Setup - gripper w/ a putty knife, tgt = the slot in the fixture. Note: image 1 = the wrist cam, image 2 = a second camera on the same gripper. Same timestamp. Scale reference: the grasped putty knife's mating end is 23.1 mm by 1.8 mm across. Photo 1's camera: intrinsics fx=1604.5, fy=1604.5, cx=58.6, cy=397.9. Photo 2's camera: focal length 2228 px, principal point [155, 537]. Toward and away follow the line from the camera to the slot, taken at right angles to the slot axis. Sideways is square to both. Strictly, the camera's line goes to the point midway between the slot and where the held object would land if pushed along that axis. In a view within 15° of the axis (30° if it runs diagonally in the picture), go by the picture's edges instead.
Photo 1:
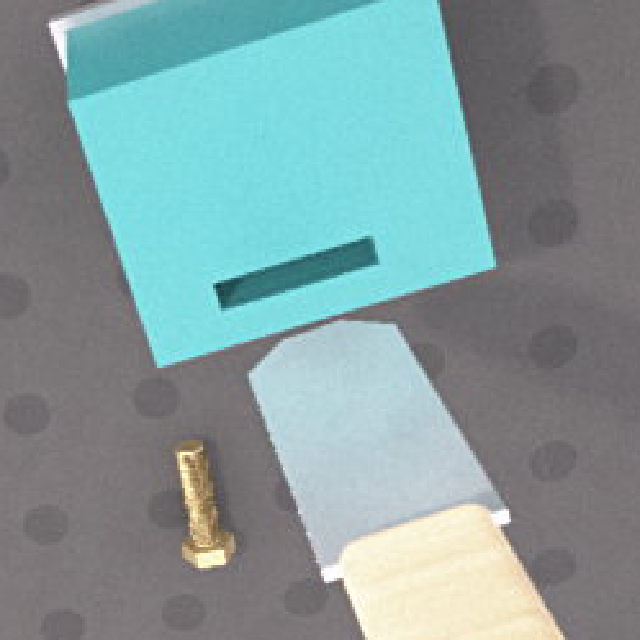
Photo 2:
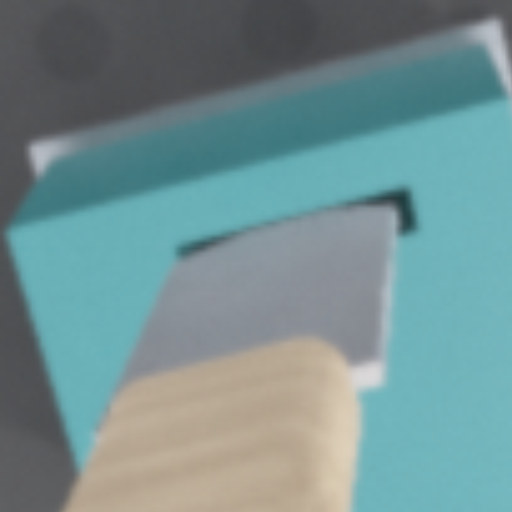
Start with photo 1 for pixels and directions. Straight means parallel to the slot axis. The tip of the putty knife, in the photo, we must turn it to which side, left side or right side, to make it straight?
right

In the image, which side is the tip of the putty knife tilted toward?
Left

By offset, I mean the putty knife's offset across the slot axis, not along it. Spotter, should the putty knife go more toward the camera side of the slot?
Yes

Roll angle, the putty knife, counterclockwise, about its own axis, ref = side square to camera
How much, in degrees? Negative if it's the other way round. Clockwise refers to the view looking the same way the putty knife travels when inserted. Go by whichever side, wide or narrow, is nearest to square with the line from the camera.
-8
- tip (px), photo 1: [312, 332]
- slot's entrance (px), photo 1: [296, 273]
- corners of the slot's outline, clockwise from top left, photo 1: [212, 283], [372, 235], [380, 263], [221, 311]
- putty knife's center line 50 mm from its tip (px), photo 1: [390, 493]
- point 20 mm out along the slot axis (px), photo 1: [315, 326]
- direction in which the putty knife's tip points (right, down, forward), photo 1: [-0.06, -0.45, 0.89]
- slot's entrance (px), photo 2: [296, 238]
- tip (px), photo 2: [289, 224]
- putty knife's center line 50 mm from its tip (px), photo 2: [250, 362]
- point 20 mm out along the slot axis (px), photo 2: [294, 282]
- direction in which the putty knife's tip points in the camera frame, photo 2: [0.12, -0.36, 0.93]
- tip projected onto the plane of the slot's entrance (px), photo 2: [290, 198]
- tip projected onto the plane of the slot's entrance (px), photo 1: [300, 298]
